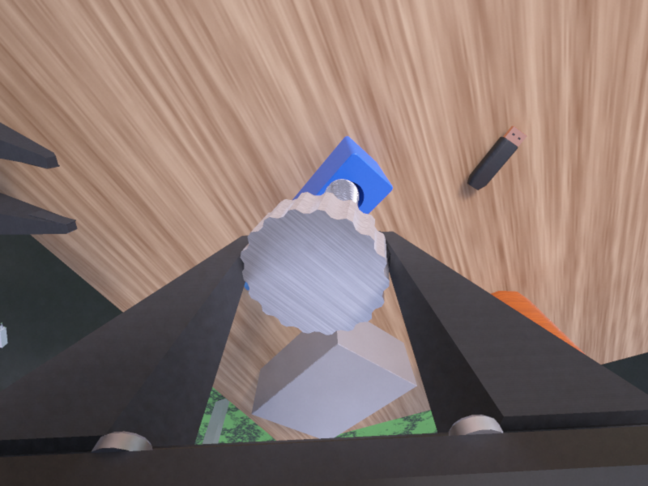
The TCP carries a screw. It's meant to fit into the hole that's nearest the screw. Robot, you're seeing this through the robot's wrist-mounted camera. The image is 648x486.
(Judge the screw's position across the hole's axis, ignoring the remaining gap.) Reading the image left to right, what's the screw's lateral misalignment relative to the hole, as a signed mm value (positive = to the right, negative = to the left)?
-2.8 mm
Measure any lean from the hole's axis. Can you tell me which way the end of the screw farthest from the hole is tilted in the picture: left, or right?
Left
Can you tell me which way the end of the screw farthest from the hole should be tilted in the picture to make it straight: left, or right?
Right
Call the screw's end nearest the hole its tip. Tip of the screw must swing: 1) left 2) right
1
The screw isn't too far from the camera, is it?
No, it isn't.
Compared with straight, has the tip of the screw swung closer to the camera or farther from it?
farther
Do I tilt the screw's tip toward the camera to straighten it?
Yes.
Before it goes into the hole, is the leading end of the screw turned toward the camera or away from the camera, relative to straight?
away
